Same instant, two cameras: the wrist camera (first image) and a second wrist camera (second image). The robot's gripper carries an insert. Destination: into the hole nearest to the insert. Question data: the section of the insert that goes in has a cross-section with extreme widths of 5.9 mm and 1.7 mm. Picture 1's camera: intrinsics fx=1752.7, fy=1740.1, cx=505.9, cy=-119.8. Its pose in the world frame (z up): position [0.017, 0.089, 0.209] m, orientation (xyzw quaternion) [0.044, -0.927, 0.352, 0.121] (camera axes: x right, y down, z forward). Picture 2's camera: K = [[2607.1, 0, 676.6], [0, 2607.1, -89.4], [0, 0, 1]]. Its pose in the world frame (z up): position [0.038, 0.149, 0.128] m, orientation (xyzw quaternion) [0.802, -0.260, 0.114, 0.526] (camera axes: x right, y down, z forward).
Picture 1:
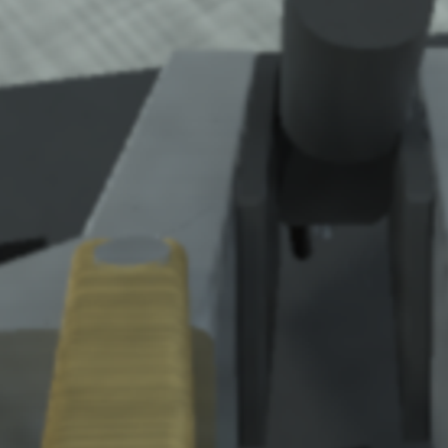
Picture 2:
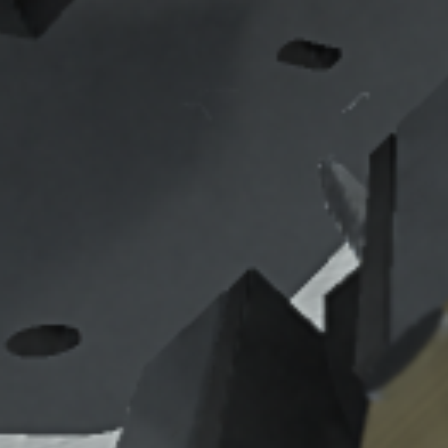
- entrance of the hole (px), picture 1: [299, 232]
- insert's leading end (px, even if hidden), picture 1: [320, 223]
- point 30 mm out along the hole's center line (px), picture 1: [305, 70]
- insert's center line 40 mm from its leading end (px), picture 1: [352, 16]
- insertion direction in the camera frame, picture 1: [-0.11, 0.63, 0.77]
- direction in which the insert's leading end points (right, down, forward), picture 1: [-0.15, 0.56, 0.81]
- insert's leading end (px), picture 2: [331, 166]
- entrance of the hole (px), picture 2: [309, 55]
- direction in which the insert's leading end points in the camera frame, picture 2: [-0.50, -0.68, 0.53]
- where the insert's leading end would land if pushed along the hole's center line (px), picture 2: [257, 59]
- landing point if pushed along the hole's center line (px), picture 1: [317, 269]
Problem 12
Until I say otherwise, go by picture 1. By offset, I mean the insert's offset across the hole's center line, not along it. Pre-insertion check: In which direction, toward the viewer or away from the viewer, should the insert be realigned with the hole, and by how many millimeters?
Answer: Away from the viewer, 4.0 mm
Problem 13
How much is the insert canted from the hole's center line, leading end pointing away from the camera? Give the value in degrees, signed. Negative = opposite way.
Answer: 5
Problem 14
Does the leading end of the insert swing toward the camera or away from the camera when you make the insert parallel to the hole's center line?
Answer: toward
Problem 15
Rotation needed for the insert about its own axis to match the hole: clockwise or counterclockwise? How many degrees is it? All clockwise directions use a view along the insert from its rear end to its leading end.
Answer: counterclockwise, 8°
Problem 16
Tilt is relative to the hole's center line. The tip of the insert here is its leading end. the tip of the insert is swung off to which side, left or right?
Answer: left
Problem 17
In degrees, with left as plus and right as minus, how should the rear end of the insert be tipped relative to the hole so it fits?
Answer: +2°
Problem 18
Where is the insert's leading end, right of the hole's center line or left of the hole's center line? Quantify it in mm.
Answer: right, 2.0 mm
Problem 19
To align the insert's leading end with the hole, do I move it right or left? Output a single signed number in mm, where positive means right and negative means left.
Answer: -2.0
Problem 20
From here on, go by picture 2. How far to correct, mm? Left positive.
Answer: -2.9 mm
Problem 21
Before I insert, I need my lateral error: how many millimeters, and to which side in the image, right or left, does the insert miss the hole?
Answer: 2.9 mm, left
